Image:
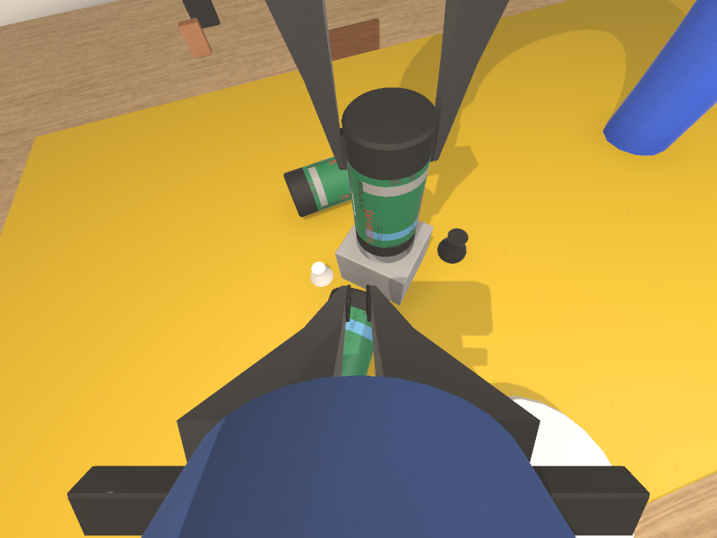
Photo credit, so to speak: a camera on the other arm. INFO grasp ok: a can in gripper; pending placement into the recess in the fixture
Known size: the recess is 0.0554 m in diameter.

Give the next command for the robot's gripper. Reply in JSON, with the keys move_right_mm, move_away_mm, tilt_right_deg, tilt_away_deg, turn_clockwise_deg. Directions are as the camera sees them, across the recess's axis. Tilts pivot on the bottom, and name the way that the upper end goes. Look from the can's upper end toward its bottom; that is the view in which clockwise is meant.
{"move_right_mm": 0.1, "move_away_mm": -1.2, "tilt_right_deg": 0, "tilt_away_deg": 0, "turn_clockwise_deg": 0}
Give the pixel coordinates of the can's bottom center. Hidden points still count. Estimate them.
[385, 232]
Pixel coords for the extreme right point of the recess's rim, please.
[414, 238]
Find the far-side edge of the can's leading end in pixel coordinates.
[386, 211]
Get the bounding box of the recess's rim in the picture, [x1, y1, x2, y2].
[356, 214, 414, 263]
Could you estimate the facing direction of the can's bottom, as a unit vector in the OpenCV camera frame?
[0.07, 0.46, 0.89]
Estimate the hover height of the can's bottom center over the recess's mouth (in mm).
6.6 mm
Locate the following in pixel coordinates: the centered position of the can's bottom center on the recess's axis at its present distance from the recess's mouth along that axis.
[385, 233]
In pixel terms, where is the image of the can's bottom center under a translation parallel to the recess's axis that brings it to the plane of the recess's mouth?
[385, 236]
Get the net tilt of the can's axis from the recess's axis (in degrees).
0.0°
